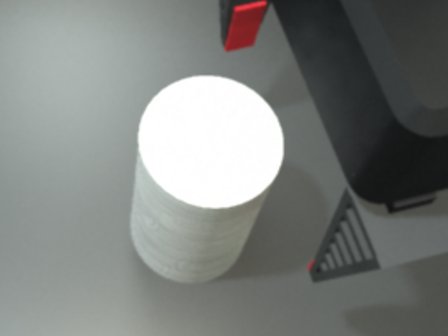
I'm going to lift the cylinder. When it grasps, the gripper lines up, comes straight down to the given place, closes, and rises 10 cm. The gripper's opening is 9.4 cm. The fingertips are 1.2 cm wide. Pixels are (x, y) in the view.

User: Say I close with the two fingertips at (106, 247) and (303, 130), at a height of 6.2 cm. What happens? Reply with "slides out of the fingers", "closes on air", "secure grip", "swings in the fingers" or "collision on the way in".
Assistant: secure grip
